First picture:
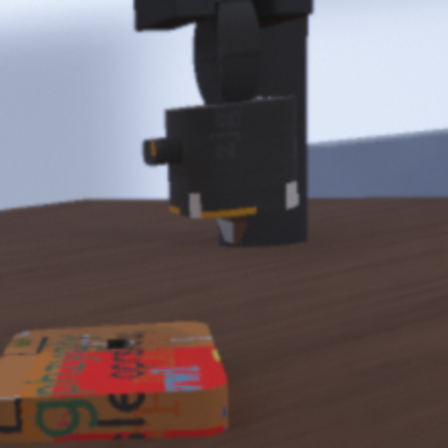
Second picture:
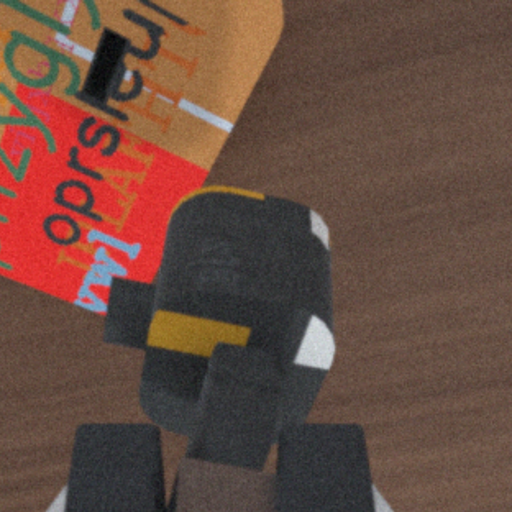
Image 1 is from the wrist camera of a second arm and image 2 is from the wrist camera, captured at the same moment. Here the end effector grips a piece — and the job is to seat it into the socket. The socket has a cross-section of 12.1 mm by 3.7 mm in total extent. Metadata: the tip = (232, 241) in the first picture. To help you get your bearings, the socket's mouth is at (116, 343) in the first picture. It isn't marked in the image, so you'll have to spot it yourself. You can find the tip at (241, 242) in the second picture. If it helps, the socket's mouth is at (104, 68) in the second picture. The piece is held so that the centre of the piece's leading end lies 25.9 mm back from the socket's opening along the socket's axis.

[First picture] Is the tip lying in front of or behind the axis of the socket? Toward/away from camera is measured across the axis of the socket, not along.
In front
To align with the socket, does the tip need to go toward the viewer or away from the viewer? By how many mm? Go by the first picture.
4.1 mm away
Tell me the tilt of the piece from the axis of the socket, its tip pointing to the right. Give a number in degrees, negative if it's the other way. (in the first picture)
+1
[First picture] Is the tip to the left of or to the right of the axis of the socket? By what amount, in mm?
30.9 mm right
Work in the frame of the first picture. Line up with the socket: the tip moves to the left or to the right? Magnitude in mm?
30.9 mm left
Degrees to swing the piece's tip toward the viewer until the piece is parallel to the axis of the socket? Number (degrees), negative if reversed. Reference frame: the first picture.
+3
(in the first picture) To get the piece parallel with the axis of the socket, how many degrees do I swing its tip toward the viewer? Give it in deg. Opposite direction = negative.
+3
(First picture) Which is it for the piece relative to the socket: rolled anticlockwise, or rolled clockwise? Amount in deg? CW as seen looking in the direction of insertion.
15° anticlockwise
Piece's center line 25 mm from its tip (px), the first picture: (228, 140)
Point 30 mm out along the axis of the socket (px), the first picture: (110, 232)
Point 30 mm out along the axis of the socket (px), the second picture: (83, 152)
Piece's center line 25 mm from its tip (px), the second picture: (235, 337)
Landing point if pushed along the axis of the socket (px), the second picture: (242, 166)
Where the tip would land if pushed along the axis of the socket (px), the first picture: (234, 341)
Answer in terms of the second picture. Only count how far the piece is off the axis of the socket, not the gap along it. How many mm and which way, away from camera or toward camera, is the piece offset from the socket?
14.3 mm away from the camera.
